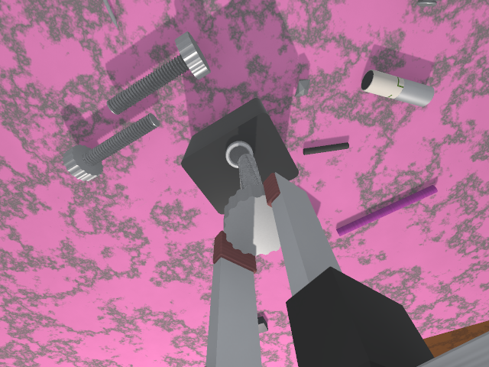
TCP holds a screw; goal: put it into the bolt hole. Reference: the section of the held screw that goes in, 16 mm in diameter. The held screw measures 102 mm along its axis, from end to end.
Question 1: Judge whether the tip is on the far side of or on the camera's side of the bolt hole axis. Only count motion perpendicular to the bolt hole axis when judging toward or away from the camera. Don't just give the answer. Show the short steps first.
Tip at (246, 161), bolt hole at (239, 155)
Gap along the axis ≈ 0.6 mm
Pushed straight in, it lands at (246, 161)
Its miss has a component of 6.3 px away from the camera
Scale that way ≈ 1.04 px/mm
Offset = 6.3 / 1.04 = 6.1 mm
So: far side
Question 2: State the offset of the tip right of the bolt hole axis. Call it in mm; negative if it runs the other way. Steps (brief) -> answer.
Tip at (246, 161), bolt hole at (239, 155)
Gap along the axis ≈ 0.6 mm
Pushed straight in, it lands at (246, 161)
Its miss has a component of 6.5 px right
Scale that way ≈ 1.12 px/mm
Offset = 6.5 / 1.12 = 5.8 mm
So: 5.8
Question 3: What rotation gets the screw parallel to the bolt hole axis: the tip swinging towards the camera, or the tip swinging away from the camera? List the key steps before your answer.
If it were straight, the screw would be seen about 24° from end-on
It's seen about 20° from end-on
Its back end leans 24 - 20 = 4° towards the camera, so its tip points away from the camera
So: towards
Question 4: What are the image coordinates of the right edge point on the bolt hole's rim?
(249, 154)
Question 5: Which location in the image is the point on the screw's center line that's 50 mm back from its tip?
(251, 185)
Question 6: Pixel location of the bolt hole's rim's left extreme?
(229, 157)
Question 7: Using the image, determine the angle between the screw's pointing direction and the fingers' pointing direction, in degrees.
7°
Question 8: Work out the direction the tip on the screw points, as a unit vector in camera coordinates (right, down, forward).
[-0.06, -0.42, 0.91]
